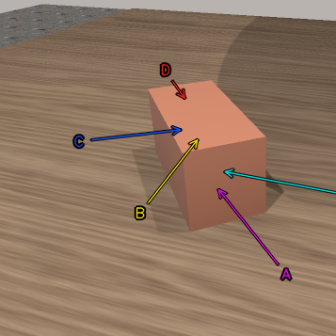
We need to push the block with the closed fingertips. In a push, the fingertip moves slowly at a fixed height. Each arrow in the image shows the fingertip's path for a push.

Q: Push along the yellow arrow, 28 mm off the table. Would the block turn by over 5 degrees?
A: Yes
